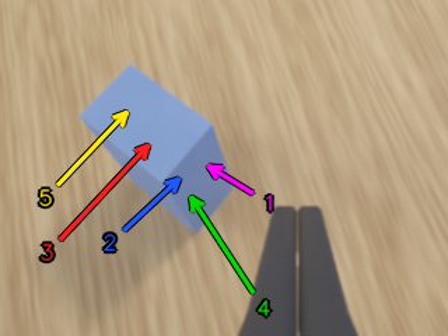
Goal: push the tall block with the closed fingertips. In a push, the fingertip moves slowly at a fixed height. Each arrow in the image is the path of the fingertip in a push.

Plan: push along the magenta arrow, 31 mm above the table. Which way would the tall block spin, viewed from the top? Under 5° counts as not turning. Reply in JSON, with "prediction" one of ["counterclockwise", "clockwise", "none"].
{"prediction": "counterclockwise"}

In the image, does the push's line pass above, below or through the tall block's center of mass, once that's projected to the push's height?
Above it

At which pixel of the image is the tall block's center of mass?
[166, 156]

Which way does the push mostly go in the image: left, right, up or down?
left
